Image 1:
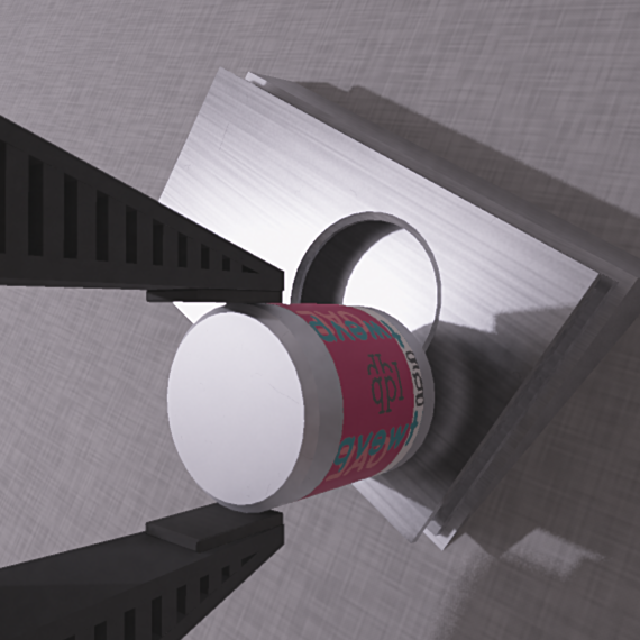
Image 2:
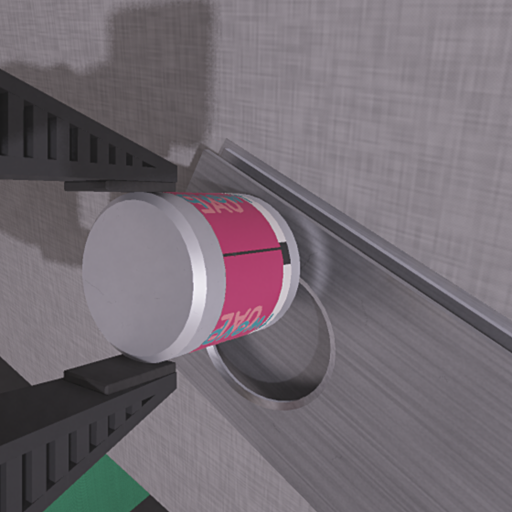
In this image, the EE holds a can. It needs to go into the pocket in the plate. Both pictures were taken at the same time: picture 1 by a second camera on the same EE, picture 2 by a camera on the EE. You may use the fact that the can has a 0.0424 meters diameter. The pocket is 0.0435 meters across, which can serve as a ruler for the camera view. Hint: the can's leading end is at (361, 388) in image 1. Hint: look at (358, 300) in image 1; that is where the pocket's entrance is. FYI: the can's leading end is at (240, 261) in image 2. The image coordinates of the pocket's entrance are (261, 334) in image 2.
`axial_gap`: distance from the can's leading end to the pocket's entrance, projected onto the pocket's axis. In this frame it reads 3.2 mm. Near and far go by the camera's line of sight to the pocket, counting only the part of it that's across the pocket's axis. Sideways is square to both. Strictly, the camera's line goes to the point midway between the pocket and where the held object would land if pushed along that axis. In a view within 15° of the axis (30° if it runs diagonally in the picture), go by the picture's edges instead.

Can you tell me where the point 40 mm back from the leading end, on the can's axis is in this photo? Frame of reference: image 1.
(255, 404)

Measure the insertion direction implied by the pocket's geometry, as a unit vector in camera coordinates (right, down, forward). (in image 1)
[0.68, 0.10, 0.73]

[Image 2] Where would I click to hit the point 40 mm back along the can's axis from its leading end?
(153, 274)

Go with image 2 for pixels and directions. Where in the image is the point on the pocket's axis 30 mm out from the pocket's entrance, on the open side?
(204, 363)

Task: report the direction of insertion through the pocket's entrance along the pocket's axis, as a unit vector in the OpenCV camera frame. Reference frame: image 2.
[0.68, -0.09, 0.73]

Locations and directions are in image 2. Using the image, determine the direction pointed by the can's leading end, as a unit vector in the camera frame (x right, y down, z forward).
[0.68, 0.01, 0.73]

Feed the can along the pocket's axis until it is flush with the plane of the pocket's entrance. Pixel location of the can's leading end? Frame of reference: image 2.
(245, 260)

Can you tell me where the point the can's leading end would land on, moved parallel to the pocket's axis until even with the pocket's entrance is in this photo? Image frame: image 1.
(368, 388)

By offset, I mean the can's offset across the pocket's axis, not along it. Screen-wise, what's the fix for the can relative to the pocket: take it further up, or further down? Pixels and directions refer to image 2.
Take it further down on the screen.

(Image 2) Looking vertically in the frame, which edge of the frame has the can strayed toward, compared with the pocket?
The top edge

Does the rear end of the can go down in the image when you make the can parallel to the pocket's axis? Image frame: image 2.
Yes

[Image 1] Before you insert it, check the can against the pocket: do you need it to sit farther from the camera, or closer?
Farther

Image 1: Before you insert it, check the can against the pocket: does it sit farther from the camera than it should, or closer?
Closer
